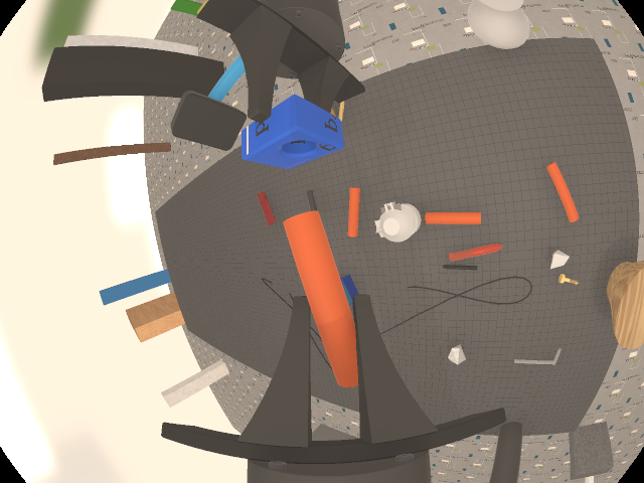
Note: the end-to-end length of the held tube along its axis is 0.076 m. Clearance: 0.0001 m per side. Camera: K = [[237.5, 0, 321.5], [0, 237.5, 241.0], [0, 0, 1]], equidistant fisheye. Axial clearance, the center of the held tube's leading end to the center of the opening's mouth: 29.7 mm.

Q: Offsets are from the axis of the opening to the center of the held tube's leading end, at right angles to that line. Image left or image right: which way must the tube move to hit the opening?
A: Image right
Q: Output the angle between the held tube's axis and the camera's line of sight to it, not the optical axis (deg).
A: 80
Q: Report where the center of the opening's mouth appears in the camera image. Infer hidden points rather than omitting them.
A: (299, 149)
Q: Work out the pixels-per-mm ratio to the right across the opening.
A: 2.3
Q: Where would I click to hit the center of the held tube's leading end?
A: (300, 217)
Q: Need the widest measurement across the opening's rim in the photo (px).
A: 36
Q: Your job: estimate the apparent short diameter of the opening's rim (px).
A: 14
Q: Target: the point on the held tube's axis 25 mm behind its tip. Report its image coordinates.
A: (319, 274)
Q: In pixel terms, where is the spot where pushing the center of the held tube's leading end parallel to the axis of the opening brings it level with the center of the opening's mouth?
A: (295, 151)
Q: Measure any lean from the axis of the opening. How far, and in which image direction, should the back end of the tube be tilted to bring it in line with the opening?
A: 12° to the left
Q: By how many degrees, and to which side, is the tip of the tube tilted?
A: 12° to the left
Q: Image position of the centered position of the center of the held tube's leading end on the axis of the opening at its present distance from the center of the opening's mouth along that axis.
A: (304, 216)
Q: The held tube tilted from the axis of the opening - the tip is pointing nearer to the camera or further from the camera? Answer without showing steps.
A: further
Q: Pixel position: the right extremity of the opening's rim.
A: (317, 148)
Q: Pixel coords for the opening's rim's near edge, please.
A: (298, 142)
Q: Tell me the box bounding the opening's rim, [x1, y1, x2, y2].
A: [281, 141, 317, 156]
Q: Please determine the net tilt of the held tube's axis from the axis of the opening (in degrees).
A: 13
